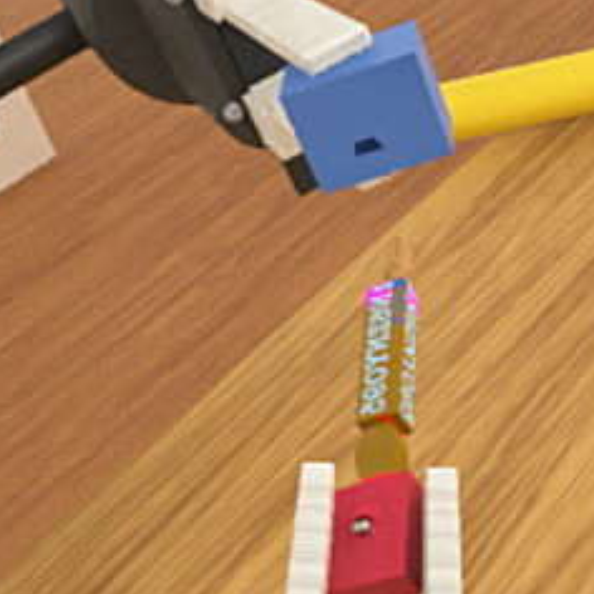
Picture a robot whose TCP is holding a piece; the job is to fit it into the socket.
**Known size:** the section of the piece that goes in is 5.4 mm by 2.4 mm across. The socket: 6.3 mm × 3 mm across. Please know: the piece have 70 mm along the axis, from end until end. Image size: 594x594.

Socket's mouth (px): (367, 146)
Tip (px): (396, 243)
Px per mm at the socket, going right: 5.1
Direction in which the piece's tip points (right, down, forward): [0.03, -0.70, 0.72]
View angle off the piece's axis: 41°
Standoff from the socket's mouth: 28.4 mm
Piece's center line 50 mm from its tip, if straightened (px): (389, 437)
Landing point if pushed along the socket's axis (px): (399, 166)
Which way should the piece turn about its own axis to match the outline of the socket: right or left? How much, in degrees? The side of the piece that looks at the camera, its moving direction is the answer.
Right, 6°
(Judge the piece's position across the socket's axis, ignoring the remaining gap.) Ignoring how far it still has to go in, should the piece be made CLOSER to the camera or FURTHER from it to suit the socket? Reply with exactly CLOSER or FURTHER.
CLOSER
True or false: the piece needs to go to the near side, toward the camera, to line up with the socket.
True
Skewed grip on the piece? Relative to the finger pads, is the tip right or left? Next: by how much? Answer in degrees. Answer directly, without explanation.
Right, 1°
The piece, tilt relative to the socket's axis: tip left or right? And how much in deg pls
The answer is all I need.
Right, 1°
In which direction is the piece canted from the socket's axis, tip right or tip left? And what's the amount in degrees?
Right, 1°
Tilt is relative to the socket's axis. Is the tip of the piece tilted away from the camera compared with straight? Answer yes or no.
no
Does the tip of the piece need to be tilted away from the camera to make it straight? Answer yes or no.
yes
